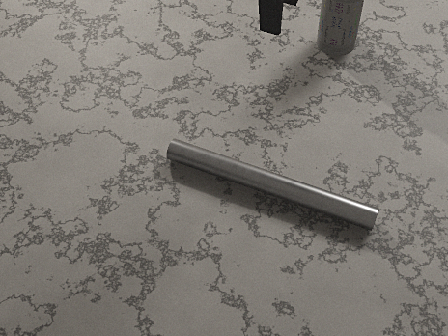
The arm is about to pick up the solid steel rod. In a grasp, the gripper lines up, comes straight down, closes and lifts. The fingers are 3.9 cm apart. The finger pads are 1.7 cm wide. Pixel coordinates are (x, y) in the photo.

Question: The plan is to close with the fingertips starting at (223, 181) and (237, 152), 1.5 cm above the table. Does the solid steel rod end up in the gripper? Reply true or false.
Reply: false
